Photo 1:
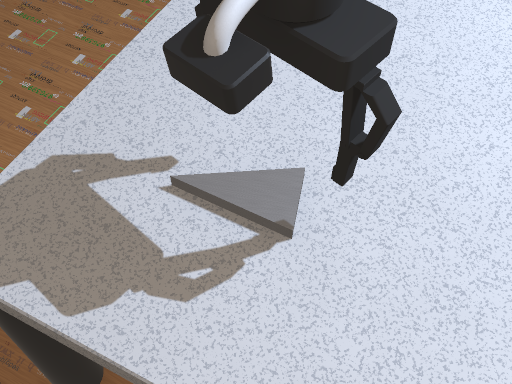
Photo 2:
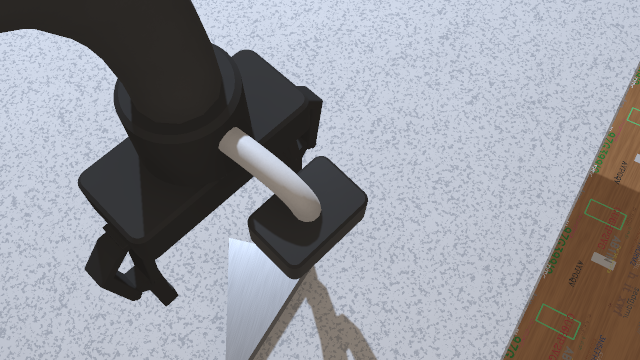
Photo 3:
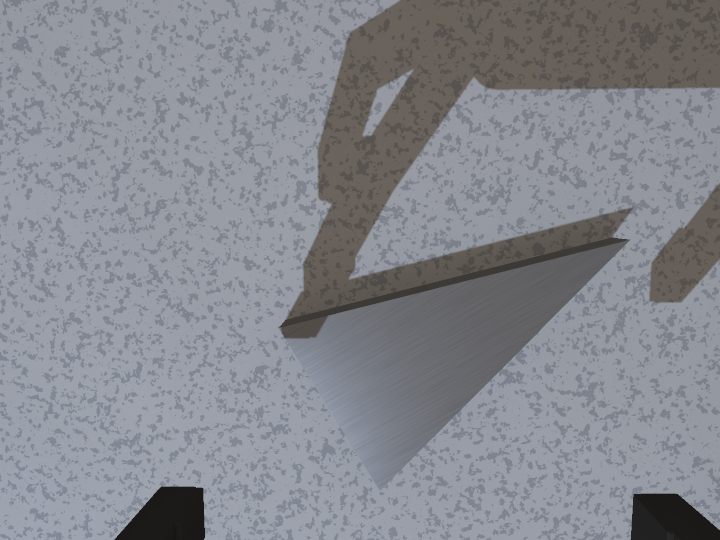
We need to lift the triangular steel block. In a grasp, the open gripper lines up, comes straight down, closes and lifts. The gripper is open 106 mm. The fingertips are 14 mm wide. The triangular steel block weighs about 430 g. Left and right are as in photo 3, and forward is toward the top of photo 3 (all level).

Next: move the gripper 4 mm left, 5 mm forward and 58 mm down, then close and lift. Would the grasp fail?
Yes

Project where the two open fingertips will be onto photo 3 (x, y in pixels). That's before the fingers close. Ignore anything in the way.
(246, 407) and (541, 410)

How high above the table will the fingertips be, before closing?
7 mm

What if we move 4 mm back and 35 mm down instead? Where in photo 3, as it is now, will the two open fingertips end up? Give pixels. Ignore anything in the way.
(240, 462) and (575, 466)

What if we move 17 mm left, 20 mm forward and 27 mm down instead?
(175, 397) and (530, 401)
